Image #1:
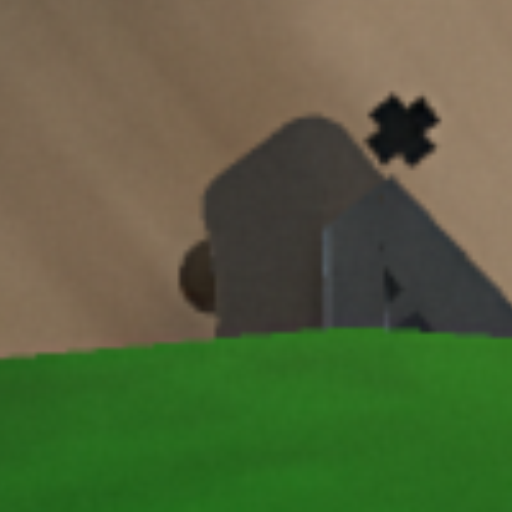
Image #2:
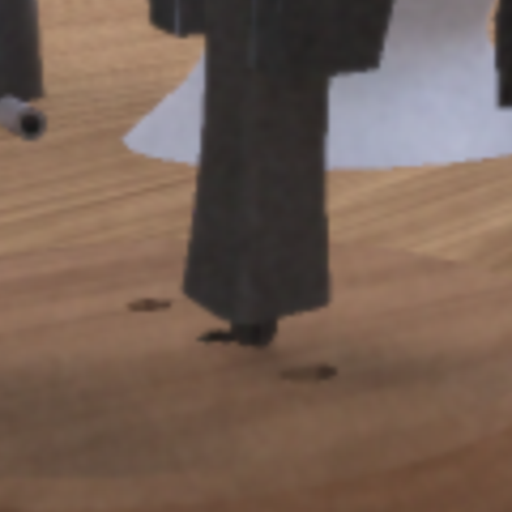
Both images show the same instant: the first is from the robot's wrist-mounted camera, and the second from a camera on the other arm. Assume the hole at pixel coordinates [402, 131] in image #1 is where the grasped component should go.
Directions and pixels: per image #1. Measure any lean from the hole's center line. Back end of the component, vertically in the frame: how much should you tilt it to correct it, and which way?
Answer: 6°, up
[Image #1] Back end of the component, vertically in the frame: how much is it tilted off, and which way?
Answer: 6°, down
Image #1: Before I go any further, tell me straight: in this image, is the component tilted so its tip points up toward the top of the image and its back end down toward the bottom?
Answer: Yes
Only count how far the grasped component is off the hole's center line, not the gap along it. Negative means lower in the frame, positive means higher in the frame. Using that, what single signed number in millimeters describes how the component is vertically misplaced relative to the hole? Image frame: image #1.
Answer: -4 mm
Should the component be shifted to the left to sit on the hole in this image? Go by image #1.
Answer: No
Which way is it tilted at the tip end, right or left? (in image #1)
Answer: right
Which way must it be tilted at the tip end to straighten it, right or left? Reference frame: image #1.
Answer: left
